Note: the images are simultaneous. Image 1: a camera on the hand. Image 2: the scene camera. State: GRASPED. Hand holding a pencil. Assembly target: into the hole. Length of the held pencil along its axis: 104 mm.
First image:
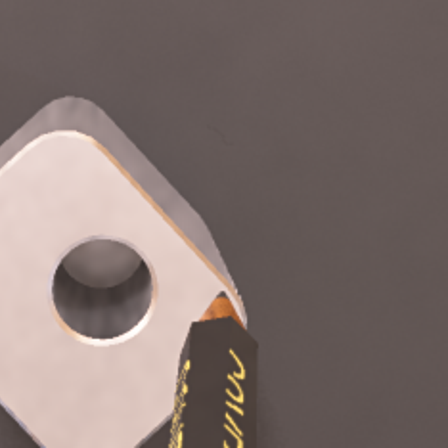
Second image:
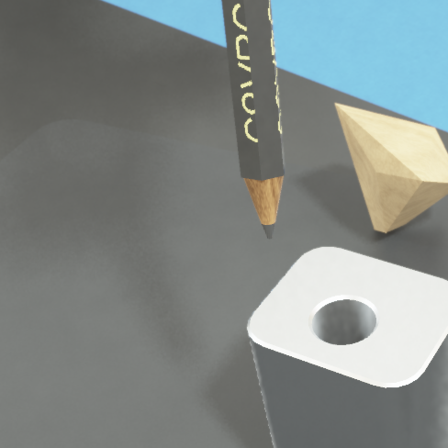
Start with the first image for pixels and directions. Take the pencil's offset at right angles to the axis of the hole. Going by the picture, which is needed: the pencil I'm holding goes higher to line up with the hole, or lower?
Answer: lower
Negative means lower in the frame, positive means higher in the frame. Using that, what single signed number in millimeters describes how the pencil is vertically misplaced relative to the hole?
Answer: +7 mm
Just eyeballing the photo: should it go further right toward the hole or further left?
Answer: It should go further left.
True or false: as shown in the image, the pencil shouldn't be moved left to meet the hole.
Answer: False
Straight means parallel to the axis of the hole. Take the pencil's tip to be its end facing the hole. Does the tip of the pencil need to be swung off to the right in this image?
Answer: No.
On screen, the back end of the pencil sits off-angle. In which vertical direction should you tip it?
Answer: Up
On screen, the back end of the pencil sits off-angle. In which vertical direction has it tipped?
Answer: Down
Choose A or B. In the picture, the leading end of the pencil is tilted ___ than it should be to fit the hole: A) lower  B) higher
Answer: B
